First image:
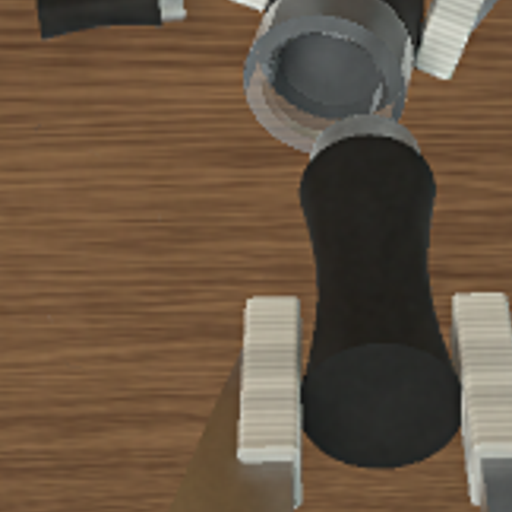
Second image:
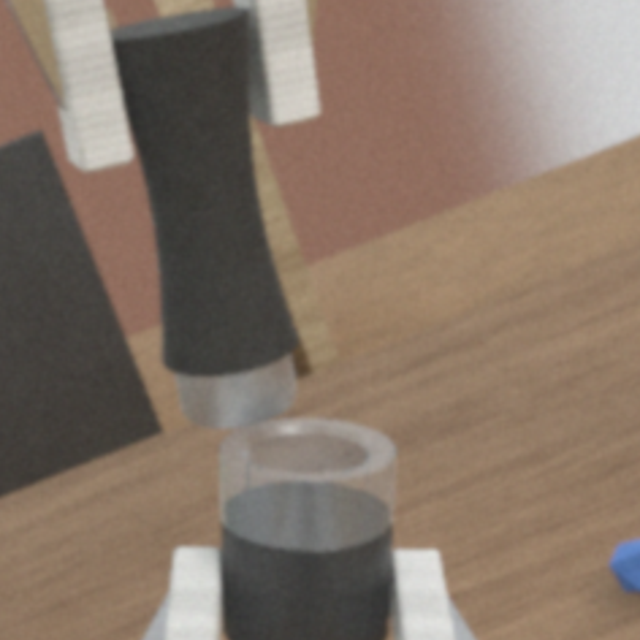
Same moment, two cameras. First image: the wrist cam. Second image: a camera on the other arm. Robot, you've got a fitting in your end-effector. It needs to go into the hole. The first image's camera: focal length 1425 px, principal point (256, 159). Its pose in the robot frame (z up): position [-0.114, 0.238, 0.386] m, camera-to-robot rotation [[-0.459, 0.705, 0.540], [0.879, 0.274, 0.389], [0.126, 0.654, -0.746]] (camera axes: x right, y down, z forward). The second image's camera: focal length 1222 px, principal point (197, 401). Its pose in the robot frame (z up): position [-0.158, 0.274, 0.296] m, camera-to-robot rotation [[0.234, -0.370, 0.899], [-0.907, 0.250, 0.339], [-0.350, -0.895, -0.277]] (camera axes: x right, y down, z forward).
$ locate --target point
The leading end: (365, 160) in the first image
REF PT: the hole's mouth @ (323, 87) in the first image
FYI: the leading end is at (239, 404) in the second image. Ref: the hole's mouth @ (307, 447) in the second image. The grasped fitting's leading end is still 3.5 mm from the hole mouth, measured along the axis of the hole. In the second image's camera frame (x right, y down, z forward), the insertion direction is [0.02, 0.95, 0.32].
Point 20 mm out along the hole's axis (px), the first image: (295, 179)
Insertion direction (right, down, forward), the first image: [0.20, -0.57, 0.80]
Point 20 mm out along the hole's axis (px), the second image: (309, 283)
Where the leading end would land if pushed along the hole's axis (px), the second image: (239, 430)
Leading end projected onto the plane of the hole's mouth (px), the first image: (368, 144)
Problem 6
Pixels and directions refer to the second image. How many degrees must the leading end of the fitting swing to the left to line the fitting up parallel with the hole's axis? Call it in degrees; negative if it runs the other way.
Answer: 9
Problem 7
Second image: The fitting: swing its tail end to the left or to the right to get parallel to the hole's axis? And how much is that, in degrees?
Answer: Right, 9 degrees
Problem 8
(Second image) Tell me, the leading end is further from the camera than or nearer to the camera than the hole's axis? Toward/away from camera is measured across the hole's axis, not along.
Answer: Further
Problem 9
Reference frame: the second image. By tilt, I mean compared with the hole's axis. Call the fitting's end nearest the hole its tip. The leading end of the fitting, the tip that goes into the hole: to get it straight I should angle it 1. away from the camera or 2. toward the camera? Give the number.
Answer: 2
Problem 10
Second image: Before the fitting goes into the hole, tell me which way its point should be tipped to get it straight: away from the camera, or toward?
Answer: Toward
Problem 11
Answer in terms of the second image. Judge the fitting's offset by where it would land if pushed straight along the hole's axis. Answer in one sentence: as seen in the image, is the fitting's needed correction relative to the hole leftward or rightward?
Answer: Its needed correction is rightward.
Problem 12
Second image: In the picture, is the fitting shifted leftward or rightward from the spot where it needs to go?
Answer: It's shifted leftward.
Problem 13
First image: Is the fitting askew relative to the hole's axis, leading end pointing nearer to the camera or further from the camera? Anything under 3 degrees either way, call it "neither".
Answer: Further
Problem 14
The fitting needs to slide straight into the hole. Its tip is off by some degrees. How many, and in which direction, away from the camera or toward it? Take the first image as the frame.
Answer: 4 degrees, away from the camera.
